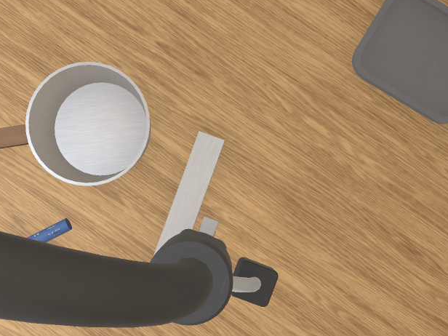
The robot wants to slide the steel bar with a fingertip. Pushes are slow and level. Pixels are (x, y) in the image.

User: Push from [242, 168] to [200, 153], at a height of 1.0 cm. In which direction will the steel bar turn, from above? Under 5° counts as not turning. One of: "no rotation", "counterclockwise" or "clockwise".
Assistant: counterclockwise
